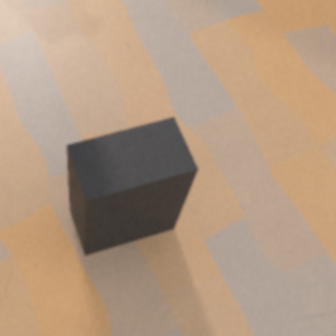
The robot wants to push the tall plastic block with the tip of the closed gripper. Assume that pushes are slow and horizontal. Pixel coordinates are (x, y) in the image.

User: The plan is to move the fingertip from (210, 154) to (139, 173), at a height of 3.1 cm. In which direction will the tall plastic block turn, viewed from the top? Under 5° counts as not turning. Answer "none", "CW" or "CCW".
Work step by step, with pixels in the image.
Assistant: In the image, it goes mostly left.
The center of mass is at (126, 191).
The push's line passes above the center of mass.
Pushing left, above the center of mass, turns it counterclockwise.
Answer: CCW
